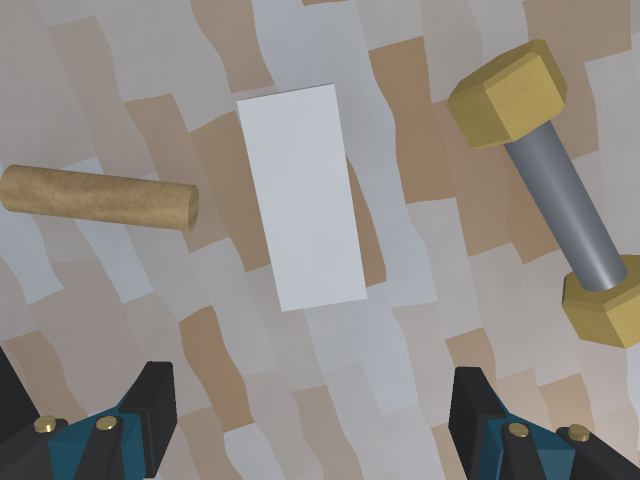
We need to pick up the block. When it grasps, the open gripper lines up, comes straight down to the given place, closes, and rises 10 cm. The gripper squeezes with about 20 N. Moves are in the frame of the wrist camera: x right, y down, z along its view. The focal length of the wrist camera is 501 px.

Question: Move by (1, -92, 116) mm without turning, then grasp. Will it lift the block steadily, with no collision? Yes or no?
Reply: Yes

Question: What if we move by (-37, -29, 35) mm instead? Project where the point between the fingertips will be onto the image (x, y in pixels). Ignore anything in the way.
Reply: (216, 292)

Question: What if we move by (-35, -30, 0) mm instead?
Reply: (202, 300)

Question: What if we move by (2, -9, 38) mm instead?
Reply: (321, 341)

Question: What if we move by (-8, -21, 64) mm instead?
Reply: (297, 301)
